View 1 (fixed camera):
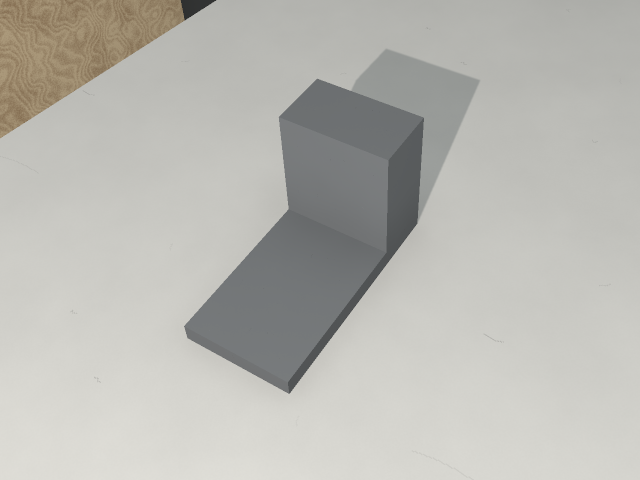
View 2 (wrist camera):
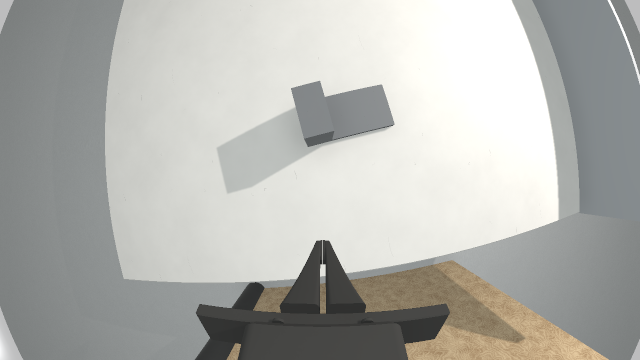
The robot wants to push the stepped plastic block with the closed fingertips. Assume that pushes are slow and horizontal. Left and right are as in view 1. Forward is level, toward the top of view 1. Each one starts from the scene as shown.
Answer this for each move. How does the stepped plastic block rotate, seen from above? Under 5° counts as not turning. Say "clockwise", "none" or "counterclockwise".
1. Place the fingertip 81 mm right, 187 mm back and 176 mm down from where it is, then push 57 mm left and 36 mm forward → clockwise
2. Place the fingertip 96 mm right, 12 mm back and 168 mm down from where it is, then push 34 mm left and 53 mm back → counterclockwise
